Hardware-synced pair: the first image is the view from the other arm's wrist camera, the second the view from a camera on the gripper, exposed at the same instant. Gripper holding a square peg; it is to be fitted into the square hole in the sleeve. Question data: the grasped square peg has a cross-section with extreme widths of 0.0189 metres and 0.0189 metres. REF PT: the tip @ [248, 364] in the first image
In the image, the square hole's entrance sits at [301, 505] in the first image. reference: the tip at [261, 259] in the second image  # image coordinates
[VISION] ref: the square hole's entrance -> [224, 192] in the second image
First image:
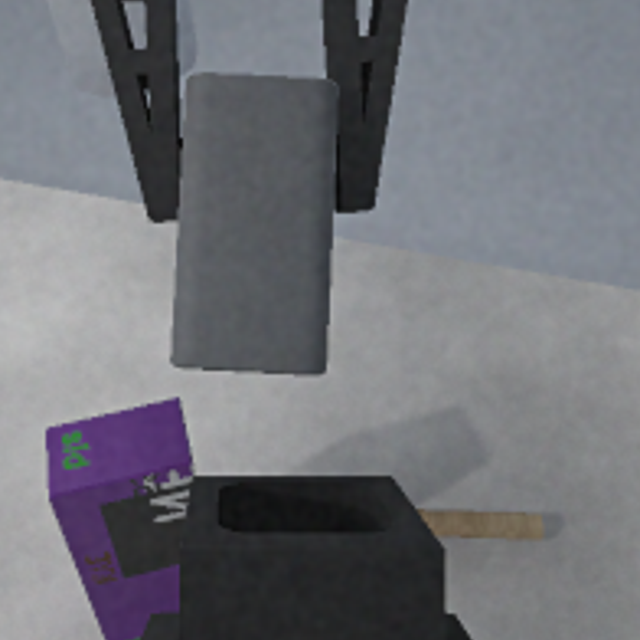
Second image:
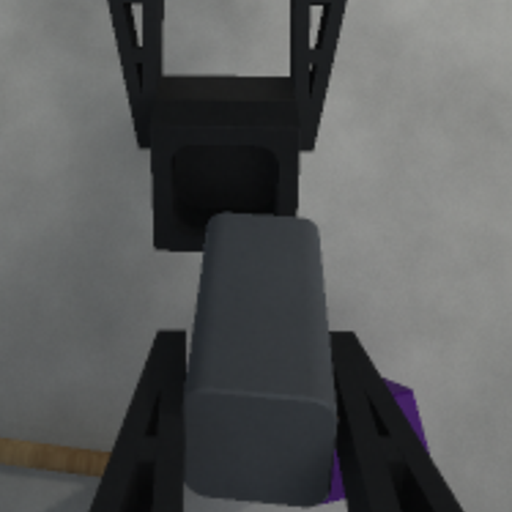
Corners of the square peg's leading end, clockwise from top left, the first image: [179, 353], [315, 360], [329, 377], [167, 368]
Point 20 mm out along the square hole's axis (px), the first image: [300, 343]
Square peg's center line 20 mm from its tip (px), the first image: [255, 207]
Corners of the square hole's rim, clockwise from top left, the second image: [170, 144], [279, 146], [276, 238], [172, 236]
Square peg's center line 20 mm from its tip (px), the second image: [259, 353]
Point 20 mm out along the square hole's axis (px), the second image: [223, 260]
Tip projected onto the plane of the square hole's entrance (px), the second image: [258, 201]
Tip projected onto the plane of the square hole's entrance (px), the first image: [248, 501]
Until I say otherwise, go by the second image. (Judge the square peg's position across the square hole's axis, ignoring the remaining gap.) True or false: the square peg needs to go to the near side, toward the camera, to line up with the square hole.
True
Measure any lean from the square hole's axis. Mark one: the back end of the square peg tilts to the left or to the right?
left
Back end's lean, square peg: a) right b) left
b
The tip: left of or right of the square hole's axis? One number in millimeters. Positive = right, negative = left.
6.5
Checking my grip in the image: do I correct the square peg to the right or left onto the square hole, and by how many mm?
Left, 6.5 mm
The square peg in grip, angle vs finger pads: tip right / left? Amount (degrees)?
Right, 6°
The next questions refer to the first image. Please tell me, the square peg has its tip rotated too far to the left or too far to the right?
Too far to the left.
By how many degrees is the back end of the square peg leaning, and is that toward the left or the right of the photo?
3°, toward the right.
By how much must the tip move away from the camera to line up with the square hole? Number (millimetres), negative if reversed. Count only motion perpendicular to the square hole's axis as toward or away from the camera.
-1.5
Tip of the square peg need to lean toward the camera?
No
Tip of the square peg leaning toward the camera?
Yes
